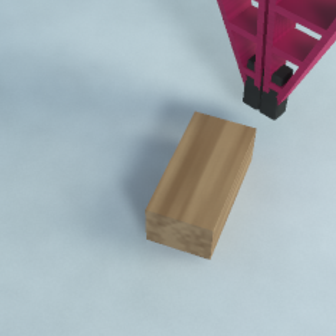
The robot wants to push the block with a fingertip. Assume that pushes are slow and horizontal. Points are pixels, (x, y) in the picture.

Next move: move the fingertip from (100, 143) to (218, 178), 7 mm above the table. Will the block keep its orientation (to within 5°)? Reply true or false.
false
